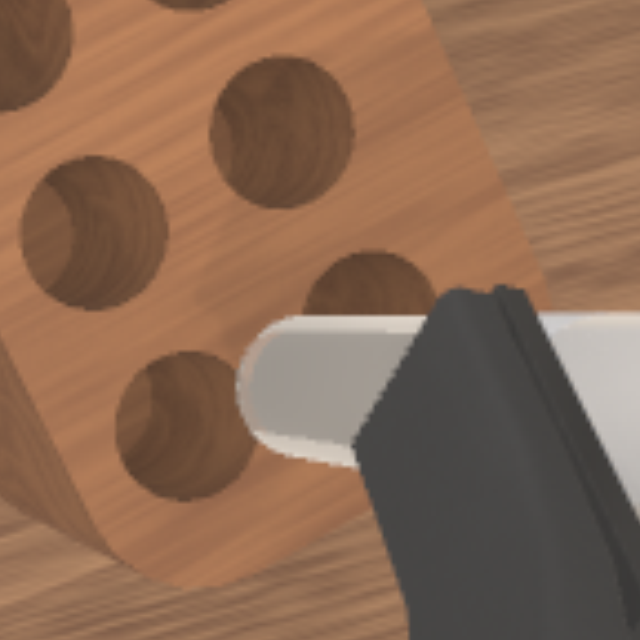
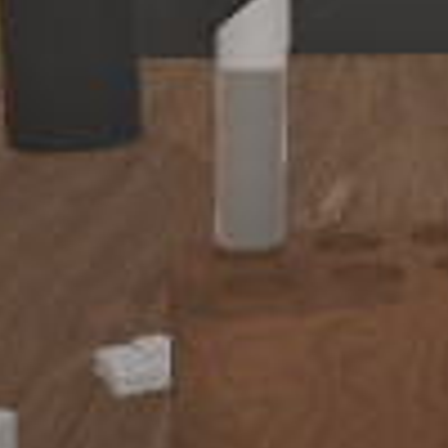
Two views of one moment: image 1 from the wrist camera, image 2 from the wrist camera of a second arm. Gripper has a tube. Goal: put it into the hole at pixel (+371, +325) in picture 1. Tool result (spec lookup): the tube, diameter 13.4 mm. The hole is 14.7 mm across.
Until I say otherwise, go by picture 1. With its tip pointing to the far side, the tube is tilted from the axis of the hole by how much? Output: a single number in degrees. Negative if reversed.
1
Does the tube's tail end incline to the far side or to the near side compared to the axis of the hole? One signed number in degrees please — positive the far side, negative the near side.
-1
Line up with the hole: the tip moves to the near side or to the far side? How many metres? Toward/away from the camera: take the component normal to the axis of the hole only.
0.0086 m to the far side
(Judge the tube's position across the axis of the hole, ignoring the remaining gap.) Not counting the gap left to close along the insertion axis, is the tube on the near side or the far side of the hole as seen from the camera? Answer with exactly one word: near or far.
near
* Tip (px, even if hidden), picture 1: x=300, y=386
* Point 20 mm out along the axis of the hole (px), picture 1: x=472, y=334
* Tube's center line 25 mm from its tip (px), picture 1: x=419, y=396
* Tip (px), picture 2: x=250, y=242
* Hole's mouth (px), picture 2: x=259, y=284
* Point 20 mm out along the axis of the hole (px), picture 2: x=257, y=181
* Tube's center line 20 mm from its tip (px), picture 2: x=251, y=142
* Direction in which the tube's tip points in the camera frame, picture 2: [-0.03, 1.00, 0.08]
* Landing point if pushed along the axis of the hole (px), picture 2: x=250, y=267
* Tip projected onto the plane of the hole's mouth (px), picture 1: x=279, y=382
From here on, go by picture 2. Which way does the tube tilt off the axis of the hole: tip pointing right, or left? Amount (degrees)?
2° left
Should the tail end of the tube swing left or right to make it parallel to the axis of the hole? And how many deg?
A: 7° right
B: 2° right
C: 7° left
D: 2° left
D
